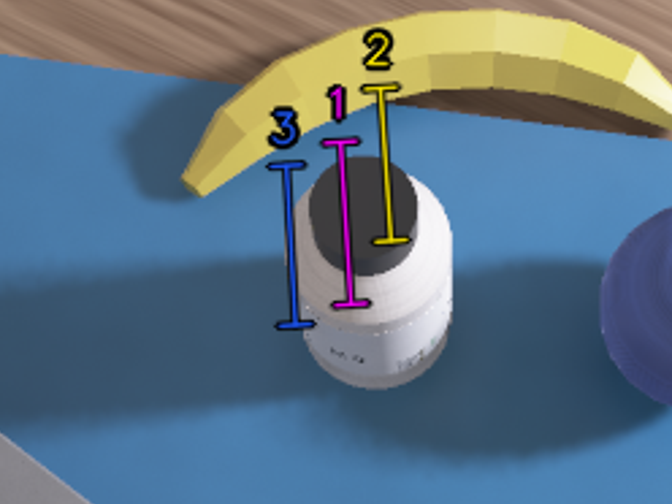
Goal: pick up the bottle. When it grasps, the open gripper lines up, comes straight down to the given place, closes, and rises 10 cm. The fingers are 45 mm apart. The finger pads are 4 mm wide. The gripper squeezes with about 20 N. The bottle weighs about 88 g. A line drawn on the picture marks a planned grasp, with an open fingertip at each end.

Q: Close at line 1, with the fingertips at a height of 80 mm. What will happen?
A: It's held firmly, and lifts cleanly.
